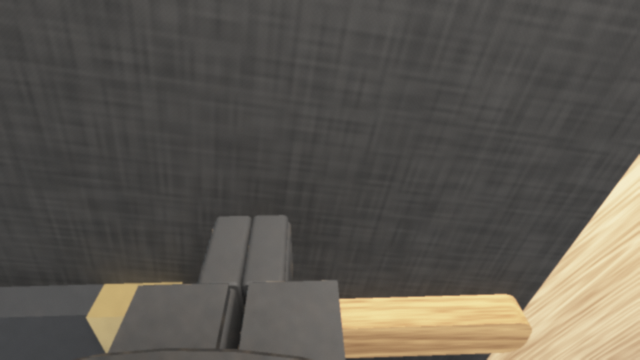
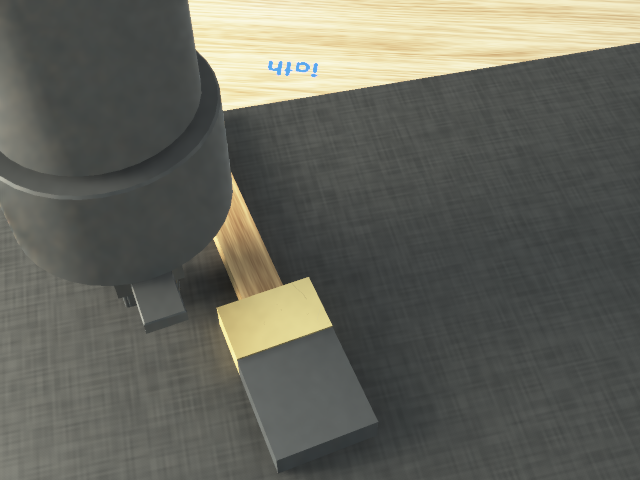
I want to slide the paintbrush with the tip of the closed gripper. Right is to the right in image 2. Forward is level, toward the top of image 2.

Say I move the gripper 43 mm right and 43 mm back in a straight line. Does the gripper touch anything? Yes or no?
Yes
